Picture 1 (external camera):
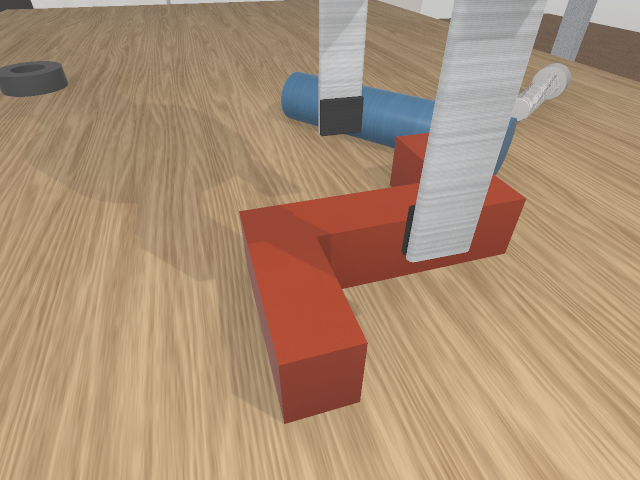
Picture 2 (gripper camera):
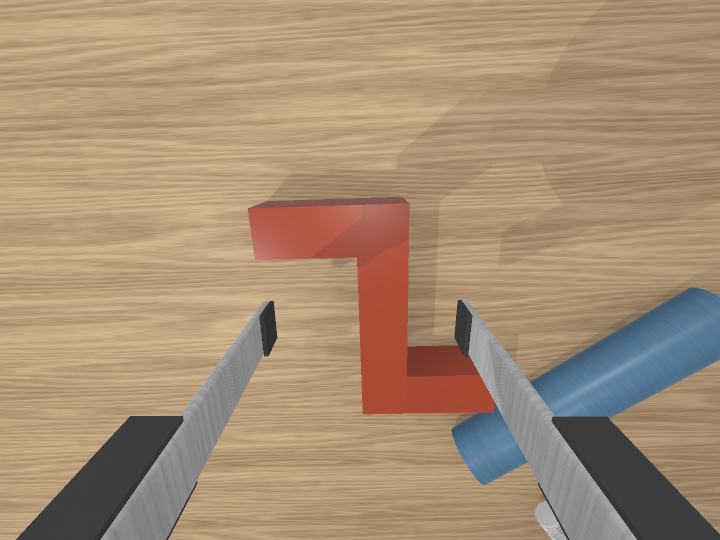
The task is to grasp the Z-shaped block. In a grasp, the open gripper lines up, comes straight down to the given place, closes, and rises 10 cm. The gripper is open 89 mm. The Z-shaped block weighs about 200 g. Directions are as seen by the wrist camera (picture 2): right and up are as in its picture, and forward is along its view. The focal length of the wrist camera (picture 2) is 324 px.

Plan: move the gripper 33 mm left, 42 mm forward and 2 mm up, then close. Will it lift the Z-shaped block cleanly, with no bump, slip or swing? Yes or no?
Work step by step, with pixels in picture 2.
Open fingertips: (240, 306) and (383, 305)
Their height above the table: 15 mm
Way in: a finger hits the Z-shaped block at (387, 303).
Answer: No
